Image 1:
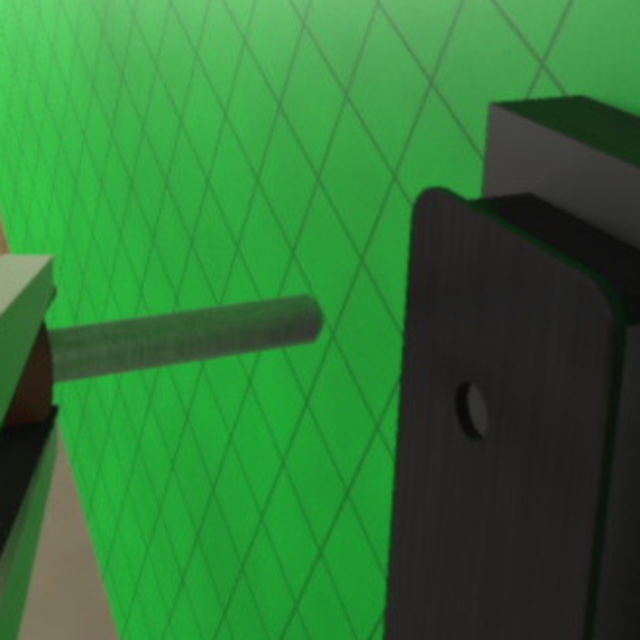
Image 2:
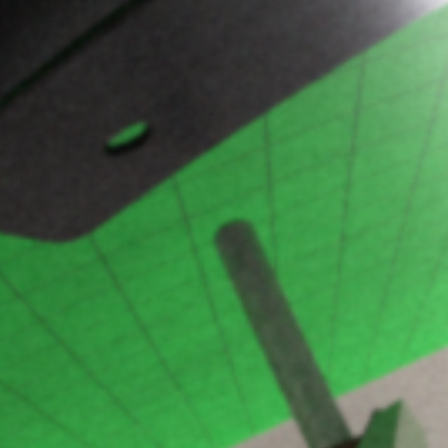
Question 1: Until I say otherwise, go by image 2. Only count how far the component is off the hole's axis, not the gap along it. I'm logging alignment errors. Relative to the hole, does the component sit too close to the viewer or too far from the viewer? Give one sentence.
It sits too far from the viewer.
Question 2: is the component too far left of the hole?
no
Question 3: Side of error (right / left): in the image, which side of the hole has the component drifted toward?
Right
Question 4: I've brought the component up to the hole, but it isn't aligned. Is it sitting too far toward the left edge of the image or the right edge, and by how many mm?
The right edge, 7.2 mm
